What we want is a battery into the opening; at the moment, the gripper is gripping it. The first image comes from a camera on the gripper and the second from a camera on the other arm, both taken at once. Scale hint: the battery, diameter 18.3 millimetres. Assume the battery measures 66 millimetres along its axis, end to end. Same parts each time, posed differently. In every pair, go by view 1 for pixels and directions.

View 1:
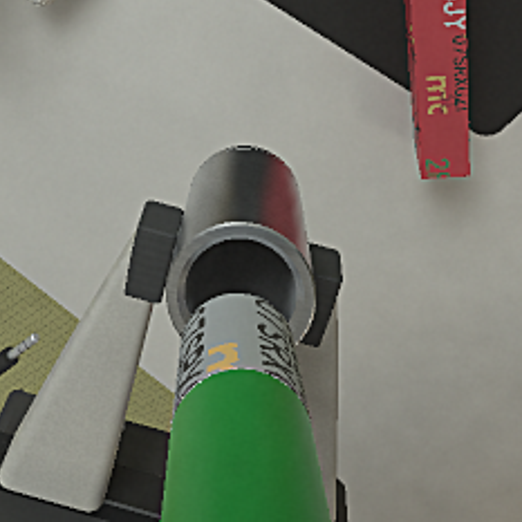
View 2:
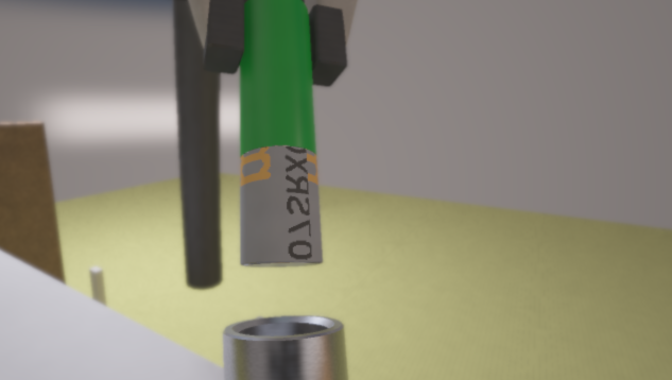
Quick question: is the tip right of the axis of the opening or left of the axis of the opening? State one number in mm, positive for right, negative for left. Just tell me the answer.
-0.1
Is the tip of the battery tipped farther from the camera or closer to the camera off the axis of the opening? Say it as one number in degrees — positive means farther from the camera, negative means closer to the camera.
4
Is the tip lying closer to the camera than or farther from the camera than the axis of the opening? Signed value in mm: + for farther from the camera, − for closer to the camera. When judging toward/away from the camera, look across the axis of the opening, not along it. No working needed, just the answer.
2.5
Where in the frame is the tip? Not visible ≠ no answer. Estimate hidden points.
(237, 349)
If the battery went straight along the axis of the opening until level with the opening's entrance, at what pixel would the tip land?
(238, 309)

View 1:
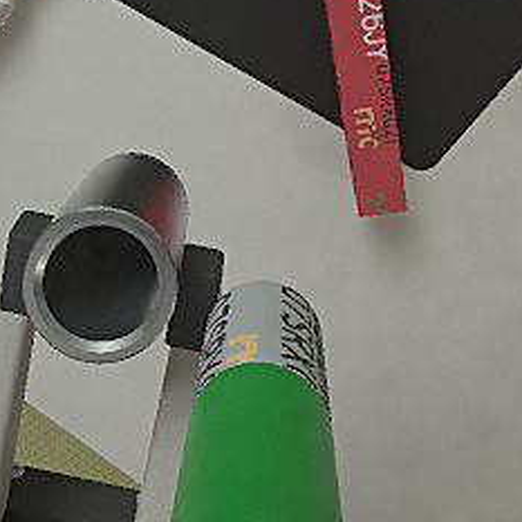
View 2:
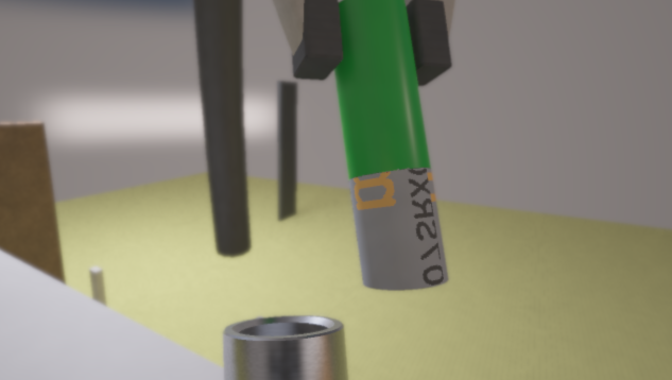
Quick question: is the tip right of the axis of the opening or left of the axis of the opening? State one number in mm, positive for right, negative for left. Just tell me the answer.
27.8
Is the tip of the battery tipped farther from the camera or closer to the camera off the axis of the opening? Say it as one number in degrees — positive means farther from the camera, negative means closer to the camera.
-5
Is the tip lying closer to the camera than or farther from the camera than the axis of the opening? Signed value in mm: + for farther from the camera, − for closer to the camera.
1.3
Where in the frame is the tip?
(263, 335)
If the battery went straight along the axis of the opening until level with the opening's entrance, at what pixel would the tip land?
(261, 316)

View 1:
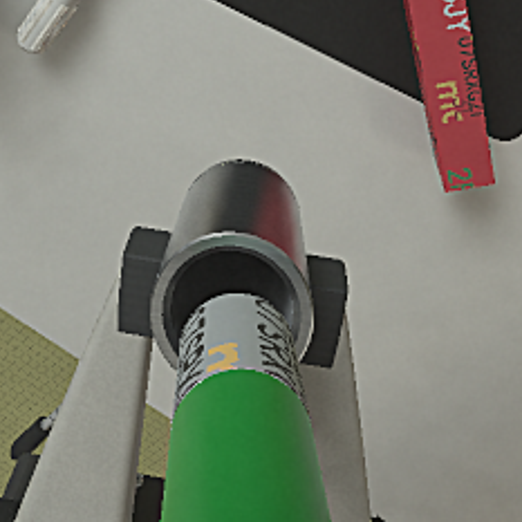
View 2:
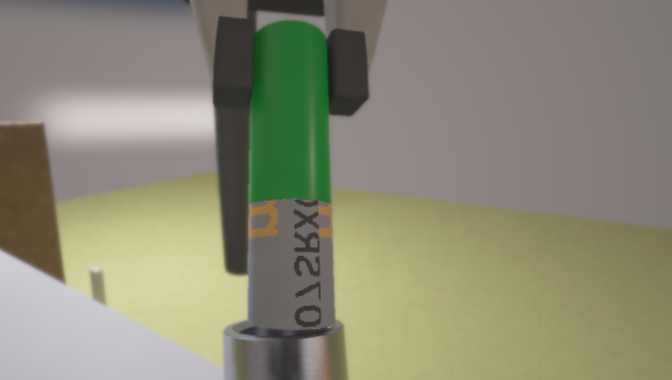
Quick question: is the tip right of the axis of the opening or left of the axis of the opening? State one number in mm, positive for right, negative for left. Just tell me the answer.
1.4
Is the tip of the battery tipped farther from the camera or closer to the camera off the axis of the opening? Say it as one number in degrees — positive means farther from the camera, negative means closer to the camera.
1
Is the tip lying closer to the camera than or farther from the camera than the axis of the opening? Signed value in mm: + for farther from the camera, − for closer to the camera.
5.0
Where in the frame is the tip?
(237, 349)
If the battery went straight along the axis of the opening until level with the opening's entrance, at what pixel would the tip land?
(237, 346)
